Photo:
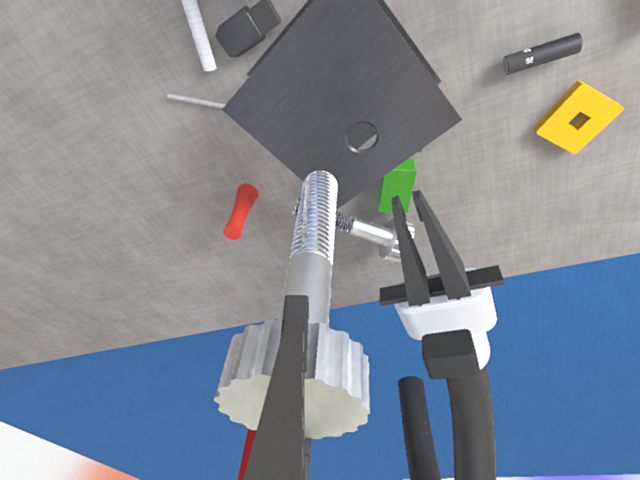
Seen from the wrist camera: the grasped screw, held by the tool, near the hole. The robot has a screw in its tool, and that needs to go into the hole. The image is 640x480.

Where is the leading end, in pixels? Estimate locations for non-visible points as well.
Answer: [320, 184]

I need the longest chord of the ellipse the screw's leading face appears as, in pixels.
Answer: 31 px

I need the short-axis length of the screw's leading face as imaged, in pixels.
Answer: 26 px

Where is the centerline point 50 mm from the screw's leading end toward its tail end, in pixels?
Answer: [313, 244]

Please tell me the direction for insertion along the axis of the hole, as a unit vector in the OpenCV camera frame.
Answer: [0.07, -0.67, 0.73]

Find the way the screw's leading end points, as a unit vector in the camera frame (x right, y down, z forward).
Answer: [0.07, -0.67, 0.73]

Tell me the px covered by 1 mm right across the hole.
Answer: 1.4

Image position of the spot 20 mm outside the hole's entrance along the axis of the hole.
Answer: [362, 151]

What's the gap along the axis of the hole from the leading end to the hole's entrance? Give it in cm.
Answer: 6.46 cm

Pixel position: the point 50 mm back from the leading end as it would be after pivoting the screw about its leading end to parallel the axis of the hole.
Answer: [313, 244]

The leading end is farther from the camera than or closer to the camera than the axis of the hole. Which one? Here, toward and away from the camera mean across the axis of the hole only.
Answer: closer

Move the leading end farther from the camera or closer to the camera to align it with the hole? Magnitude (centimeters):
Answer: farther, 0.19 cm
